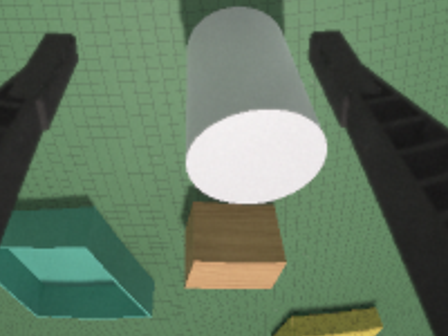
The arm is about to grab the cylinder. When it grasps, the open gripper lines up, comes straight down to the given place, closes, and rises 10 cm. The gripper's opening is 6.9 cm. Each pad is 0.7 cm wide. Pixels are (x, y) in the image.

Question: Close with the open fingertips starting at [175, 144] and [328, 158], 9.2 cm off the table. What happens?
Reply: It's held firmly, and lifts cleanly.
